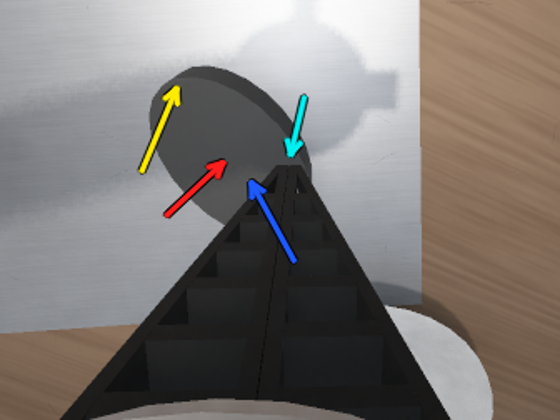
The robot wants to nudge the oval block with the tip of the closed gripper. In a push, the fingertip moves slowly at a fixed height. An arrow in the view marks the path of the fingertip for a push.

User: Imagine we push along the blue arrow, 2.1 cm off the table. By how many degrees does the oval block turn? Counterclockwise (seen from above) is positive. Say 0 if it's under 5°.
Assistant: 0
